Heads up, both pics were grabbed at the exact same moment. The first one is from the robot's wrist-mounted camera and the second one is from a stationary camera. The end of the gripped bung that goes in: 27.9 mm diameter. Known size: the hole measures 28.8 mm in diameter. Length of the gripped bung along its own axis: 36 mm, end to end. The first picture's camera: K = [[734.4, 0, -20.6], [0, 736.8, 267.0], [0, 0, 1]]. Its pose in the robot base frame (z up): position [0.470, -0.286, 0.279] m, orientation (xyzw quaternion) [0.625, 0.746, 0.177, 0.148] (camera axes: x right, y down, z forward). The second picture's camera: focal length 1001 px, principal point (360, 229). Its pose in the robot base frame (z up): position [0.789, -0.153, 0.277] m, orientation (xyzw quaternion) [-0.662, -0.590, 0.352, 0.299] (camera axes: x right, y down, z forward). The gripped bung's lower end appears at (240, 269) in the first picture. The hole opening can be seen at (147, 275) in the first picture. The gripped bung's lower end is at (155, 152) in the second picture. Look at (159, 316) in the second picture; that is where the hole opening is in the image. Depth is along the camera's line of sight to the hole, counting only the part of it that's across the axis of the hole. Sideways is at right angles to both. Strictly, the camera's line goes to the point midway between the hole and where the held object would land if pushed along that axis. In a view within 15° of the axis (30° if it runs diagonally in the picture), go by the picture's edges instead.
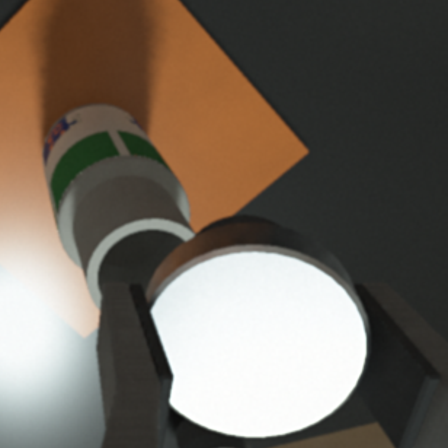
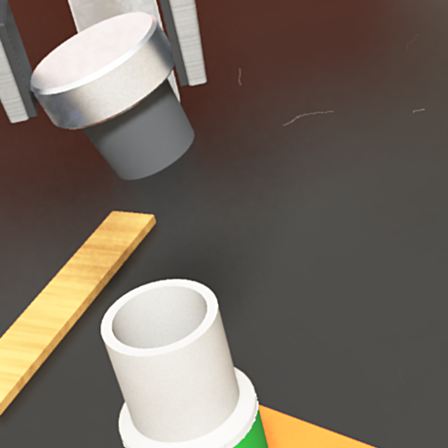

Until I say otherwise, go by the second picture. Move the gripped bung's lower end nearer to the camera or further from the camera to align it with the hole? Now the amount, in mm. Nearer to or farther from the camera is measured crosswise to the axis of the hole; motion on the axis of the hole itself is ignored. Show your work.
The second picture: leading end at (155, 152), hole at (159, 316)
The first picture: leading end at (240, 269), hole at (147, 275)
Let g be the gap along the axis, d the offset away from the second picture's camera, and s the offset to the right in the second picture
s ≈ 11.7 mm
In the second picture it looks 46.4 mm out along the axis: 0.8 g + 0.61 d - 0.01 s = 46.4
In the first picture it looks 6.8 mm out along the axis: 0.5 g - 0.81 d + 0.32 s = 6.8
Solving: g = 41.5 mm, d = 21.8 mm
=> nearer, 21.8 mm
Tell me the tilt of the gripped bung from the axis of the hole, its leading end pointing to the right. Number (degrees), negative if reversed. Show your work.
Leading end at (155, 152)
30 mm back along its center line: (102, 66)
If it were straight, that would be at (129, 59)
The difference has a component of 28.9 px to the left
At about 3.69 px/mm, that's 28.9 / 3.69 = 7.8 mm
Its tail end leans asin(7.8 / 30) = 15° that way, so its leading end points to the right
=> 15
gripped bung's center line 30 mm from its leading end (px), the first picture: (248, 333)
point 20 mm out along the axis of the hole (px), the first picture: (163, 310)
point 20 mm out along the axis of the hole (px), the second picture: (143, 262)
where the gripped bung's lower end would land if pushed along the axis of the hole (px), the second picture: (185, 264)
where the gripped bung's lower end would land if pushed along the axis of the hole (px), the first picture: (192, 200)
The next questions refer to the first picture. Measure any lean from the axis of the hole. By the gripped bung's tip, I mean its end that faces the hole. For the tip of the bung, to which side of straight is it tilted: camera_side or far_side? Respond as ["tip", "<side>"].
["tip", "far_side"]
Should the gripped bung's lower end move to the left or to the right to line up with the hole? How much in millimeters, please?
left, 20.5 mm
